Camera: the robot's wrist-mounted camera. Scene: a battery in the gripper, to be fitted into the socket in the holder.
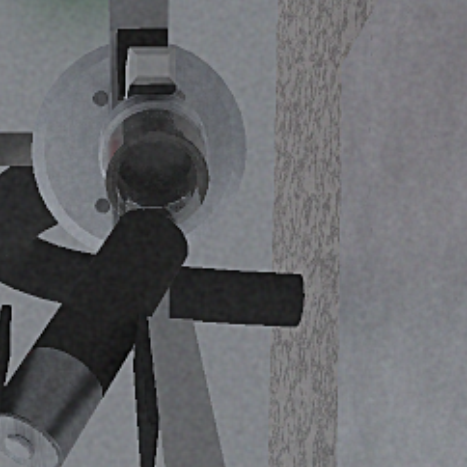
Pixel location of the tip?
[153, 238]
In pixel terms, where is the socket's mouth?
[157, 182]
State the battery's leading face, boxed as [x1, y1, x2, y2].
[118, 207, 189, 267]
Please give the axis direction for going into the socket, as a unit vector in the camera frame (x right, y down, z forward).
[0.00, -0.54, 0.84]
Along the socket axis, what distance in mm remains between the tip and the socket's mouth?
28.2 mm
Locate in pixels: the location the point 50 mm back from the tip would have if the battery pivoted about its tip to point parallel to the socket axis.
[168, 387]
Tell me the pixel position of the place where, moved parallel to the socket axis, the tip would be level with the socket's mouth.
[147, 182]
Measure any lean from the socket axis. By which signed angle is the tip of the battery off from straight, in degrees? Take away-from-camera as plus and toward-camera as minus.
-17°
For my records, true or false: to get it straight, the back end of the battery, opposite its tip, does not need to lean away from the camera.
True
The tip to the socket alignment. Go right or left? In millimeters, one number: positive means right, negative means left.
2.0
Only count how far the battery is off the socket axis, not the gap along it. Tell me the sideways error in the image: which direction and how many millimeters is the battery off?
Left, 2.0 mm
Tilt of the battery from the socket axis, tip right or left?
right
